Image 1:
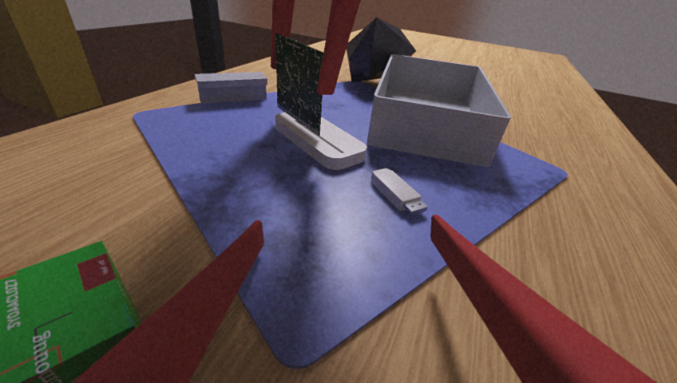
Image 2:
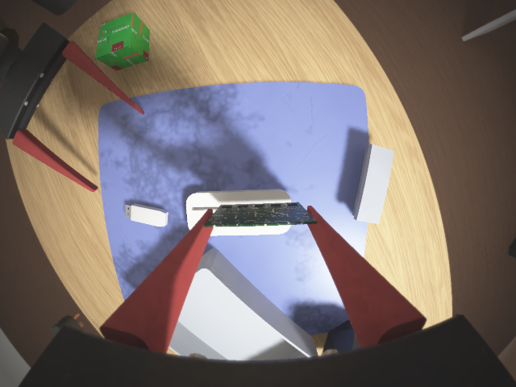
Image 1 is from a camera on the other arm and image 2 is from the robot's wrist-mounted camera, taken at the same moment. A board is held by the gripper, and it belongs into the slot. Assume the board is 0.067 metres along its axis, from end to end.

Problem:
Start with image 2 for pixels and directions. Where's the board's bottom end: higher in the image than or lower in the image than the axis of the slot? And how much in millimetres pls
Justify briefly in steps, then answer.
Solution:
Leading end at [259, 204], slot at [229, 208]
Gap along the axis ≈ 3.7 mm
Pushed straight in, it lands at [259, 203]
Its miss has a component of 4.7 px toward the top of the picture
Scale that way ≈ 1.05 px/mm
Offset = 4.7 / 1.05 = 4.5 mm
Final answer: 4.5 mm higher
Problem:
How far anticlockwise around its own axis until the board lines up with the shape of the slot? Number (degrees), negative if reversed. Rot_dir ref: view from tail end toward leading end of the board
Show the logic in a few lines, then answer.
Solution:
Across its leading end, its midline runs from [222, 205] to [297, 202]
Matched to the slot, that would run from [222, 205] to [297, 202]
So it's rolled about 0°
Final answer: 0
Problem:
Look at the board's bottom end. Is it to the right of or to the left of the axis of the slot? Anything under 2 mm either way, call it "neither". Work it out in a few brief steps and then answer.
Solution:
Leading end at [259, 204], slot at [229, 208]
Gap along the axis ≈ 3.7 mm
Pushed straight in, it lands at [259, 203]
Its miss has a component of 30.4 px to the right
Scale that way ≈ 1.07 px/mm
Offset = 30.4 / 1.07 = 28.4 mm
Final answer: Right
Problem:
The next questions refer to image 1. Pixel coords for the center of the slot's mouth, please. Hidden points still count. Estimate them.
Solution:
[317, 135]
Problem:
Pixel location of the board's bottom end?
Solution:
[297, 120]
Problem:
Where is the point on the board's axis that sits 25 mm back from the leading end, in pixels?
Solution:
[297, 93]
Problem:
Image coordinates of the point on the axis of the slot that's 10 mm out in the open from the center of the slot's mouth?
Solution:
[318, 124]
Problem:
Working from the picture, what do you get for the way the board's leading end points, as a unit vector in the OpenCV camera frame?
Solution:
[-0.09, 0.80, 0.59]
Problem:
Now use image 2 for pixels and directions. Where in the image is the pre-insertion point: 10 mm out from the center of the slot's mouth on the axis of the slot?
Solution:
[228, 210]
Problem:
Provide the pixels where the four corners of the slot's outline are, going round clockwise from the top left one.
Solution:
[191, 207], [268, 205], [268, 208], [192, 210]
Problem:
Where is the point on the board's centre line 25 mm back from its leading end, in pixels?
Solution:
[259, 210]
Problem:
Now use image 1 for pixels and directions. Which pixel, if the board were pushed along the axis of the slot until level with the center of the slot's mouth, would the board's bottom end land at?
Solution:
[297, 124]
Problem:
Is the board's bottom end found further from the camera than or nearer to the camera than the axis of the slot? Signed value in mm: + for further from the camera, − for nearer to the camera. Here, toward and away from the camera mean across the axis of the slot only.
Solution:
21.6
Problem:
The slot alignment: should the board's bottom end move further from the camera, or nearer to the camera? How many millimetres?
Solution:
21.6 mm nearer
